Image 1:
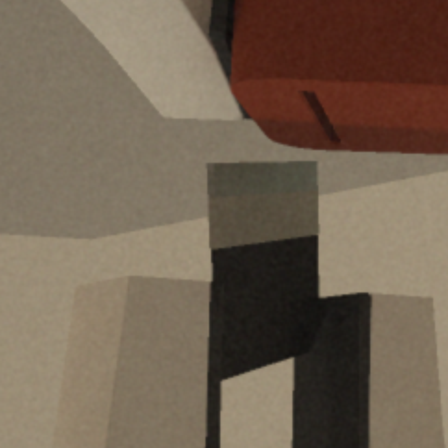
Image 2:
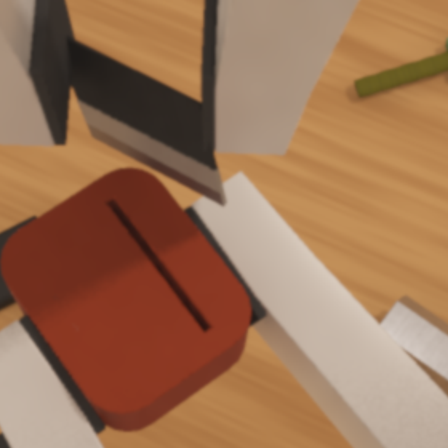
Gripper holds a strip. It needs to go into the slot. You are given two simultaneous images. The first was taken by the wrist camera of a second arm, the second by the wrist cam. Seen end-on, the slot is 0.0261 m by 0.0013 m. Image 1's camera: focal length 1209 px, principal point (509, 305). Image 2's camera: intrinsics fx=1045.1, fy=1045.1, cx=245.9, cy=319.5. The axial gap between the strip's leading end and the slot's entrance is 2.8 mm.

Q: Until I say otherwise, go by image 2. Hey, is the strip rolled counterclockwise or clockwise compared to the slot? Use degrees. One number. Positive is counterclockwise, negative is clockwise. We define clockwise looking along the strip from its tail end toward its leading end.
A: 20

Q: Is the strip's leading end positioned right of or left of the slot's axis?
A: Right

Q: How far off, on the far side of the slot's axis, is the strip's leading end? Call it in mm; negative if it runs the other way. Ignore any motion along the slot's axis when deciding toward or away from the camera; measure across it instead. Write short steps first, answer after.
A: Image 2: leading end at (158, 169), slot at (158, 263)
Image 1: leading end at (266, 161), slot at (322, 120)
Let g be the gap along the axis, d the offset away from image 2's camera, and s the offset to the right in image 2
s ≈ 1.2 mm
In image 2 it looks 14.7 mm out along the axis: 0.33 g + 0.94 d - 0.01 s = 14.7
In image 1 it looks 5.7 mm out along the axis: 0.97 g + 0.21 d - 0.09 s = 5.7
Solving: g = 2.8 mm, d = 14.7 mm
Final answer: 14.7

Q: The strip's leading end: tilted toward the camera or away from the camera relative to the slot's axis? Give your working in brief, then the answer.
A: If it were straight, the strip would be seen about 24° from end-on
It's seen about 34° from end-on
Its tail end leans 34 - 24 = 10° away from the camera, so its leading end points toward the camera
Final answer: Toward

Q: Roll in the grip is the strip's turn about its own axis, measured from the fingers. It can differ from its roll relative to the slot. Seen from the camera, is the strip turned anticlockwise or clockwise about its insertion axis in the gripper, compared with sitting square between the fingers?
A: Clockwise

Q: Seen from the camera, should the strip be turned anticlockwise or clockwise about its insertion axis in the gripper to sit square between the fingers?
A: Anticlockwise
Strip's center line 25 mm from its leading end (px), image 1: (271, 357)
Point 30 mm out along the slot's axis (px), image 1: (310, 377)
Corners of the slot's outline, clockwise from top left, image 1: (300, 91), (312, 92), (341, 144), (330, 144)
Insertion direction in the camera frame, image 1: [0.03, -1.00, 0.08]
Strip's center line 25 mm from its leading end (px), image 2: (124, 68)
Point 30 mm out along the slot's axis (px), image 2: (151, 186)
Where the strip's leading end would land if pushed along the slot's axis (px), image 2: (158, 176)
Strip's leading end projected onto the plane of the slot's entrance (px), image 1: (267, 139)

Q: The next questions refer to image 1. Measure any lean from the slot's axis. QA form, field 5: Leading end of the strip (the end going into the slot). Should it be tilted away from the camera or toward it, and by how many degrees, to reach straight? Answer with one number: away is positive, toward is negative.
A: 11°
